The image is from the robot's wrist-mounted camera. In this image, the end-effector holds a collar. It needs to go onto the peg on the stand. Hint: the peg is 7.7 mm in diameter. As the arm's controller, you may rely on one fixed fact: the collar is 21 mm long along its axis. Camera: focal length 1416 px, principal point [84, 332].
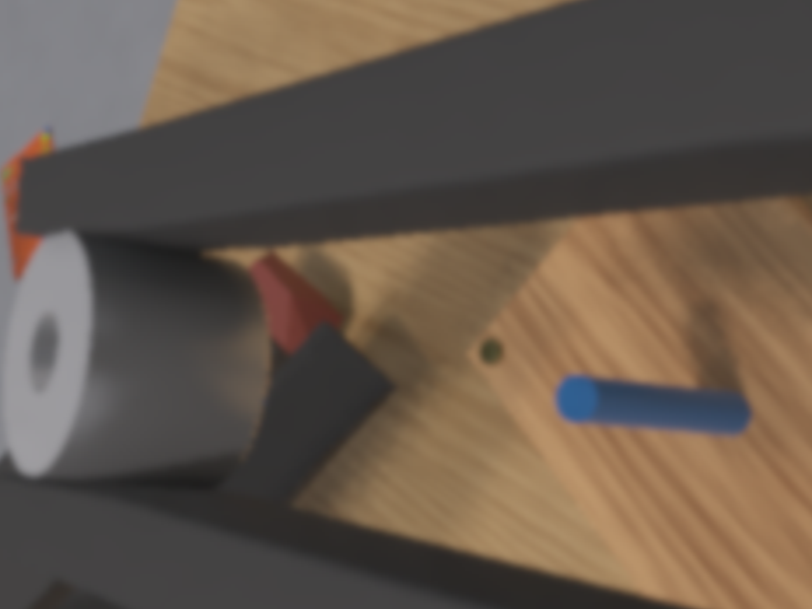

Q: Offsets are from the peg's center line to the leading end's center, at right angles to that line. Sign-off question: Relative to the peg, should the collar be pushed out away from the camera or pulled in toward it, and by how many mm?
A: Out away from the camera, 14 mm

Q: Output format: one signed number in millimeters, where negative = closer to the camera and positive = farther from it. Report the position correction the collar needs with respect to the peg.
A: 14

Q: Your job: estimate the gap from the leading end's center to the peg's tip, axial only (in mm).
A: 82

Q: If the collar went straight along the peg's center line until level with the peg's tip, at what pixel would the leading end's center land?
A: [652, 415]

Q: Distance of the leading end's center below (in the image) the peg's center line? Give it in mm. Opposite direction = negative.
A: 1

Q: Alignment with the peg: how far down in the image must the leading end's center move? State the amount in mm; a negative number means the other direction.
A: -1

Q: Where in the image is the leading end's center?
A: [212, 374]

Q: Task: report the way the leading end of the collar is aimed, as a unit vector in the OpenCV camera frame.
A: [0.93, 0.13, 0.35]

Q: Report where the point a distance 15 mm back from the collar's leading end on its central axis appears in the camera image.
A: [91, 357]

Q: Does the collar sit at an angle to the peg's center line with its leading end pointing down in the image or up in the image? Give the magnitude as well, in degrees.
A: 2.0° down

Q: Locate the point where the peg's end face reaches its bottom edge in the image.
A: [573, 423]

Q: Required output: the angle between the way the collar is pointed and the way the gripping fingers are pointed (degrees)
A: 108.4

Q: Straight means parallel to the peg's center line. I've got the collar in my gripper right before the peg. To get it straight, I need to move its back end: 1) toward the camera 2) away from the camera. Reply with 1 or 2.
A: 1

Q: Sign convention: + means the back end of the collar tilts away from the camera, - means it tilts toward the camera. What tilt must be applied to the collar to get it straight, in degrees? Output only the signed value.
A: -12.4

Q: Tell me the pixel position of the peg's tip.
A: [575, 398]

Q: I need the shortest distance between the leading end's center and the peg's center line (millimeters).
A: 14
